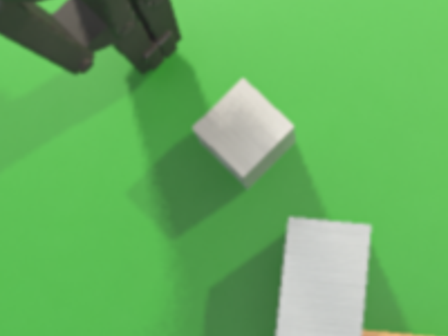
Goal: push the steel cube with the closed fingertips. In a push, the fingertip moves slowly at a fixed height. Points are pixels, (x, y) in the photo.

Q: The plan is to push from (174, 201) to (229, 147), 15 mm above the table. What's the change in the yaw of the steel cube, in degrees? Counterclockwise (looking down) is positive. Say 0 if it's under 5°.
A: 0
